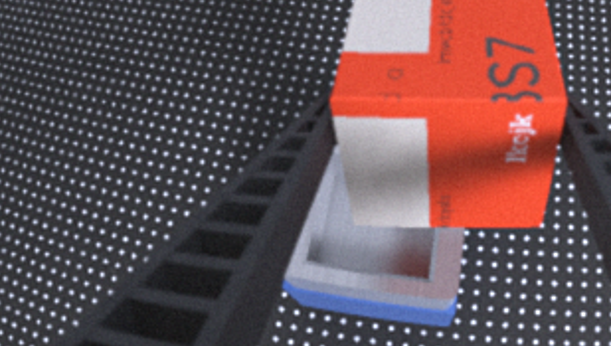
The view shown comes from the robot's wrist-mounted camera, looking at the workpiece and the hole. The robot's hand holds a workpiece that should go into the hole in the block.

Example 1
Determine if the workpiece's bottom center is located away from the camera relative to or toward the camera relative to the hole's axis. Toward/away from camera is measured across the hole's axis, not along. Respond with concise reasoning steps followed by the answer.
Bottom at [448, 158], hole at [376, 212]
Gap along the axis ≈ 79.2 mm
Pushed straight in, it lands at [437, 231]
Its miss has a component of 19.8 px toward the camera
Scale that way ≈ 2.24 px/mm
Offset = 19.8 / 2.24 = 8.8 mm
=> Toward
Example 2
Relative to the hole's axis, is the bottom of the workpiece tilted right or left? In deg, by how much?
Right, 2 degrees
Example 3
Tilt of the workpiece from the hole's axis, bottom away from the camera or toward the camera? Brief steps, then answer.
If it were straight, the workpiece would be seen about 23° from end-on
It's seen about 40° from end-on
Its top leans 40 - 23 = 17° away from the camera, so its bottom points toward the camera
=> Toward
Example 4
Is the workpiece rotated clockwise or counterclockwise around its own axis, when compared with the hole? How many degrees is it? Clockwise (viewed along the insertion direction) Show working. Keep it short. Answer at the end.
Across its bottom, its midline runs from [365, 156] to [530, 158]
Matched to the hole, that would run from [366, 151] to [530, 163]
So it's rolled about 5° counterclockwise
=> Counterclockwise, 5 degrees
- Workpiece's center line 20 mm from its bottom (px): [448, 111]
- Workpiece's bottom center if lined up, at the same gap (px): [362, 132]
